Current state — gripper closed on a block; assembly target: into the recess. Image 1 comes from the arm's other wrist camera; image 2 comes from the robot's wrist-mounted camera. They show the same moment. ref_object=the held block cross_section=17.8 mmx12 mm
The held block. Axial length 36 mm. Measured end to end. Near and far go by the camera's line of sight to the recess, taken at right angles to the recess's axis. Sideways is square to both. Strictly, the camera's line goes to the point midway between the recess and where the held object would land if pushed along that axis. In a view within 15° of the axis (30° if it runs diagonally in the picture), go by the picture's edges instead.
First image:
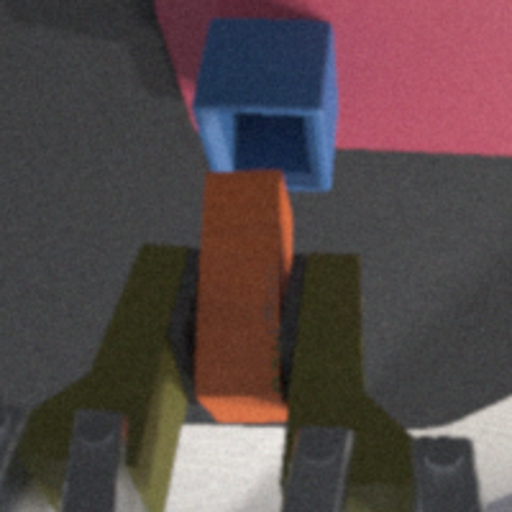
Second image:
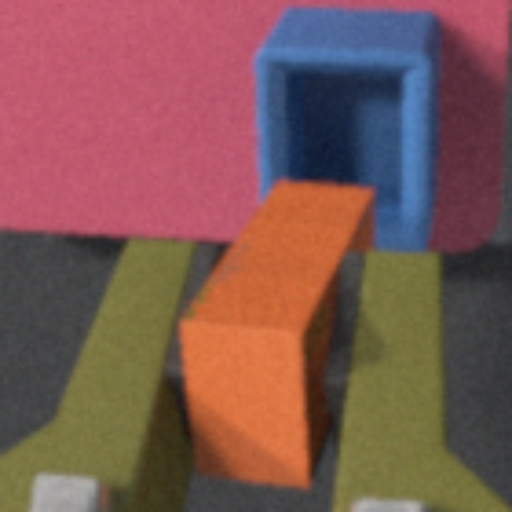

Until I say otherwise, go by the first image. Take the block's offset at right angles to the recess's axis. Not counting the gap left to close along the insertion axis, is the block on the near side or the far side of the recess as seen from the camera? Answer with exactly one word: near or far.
near

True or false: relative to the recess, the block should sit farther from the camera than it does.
True
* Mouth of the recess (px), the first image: (264, 152)
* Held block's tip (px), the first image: (250, 196)
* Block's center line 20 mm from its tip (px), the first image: (247, 312)
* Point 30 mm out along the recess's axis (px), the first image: (244, 309)
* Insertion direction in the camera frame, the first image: [0.00, -0.88, 0.47]
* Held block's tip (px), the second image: (327, 251)
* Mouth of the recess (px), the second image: (342, 155)
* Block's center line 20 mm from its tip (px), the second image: (285, 331)
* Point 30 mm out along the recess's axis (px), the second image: (304, 264)
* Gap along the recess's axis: 12.9 mm
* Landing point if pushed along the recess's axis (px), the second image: (341, 207)
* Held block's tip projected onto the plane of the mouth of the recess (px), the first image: (260, 130)
